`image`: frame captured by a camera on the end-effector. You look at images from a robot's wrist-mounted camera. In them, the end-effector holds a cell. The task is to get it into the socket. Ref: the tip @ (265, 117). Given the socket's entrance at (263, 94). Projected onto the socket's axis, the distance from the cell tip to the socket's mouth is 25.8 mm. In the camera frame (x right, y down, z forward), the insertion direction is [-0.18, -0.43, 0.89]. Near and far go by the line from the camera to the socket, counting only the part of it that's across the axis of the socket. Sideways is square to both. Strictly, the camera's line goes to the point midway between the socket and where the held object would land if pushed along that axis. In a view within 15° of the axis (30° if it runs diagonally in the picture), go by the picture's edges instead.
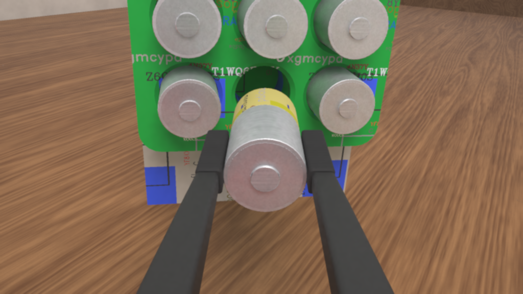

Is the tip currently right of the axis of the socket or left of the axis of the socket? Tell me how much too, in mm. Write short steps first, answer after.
Tip at (265, 117), socket at (263, 94)
Gap along the axis ≈ 25.8 mm
Pushed straight in, it lands at (255, 97)
Its miss has a component of 8.7 px left
Scale that way ≈ 2.13 px/mm
Offset = 8.7 / 2.13 = 4.1 mm
Answer: 4.1 mm left
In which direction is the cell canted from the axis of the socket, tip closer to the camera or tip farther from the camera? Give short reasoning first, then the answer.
Tip at (265, 117)
50 mm back along its center line: (265, 177)
If it were straight, that would be at (293, 176)
The difference has a component of 11.1 px closer to the camera
At about 2.76 px/mm, that's 11.1 / 2.76 = 4.0 mm
Its back end leans asin(4.0 / 50) = 5° that way, so its tip points farther from the camera
Answer: farther
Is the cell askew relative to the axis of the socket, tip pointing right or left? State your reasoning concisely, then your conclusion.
Tip at (265, 117)
50 mm back along its center line: (265, 177)
If it were straight, that would be at (293, 176)
The difference has a component of 25.3 px left
At about 3.23 px/mm, that's 25.3 / 3.23 = 7.8 mm
Its back end leans asin(7.8 / 50) = 9° that way, so its tip points right
Answer: right
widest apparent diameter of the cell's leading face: 62 px
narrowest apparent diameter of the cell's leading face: 58 px
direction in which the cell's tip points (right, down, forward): [0.00, -0.43, 0.90]
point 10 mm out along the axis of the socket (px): (267, 101)
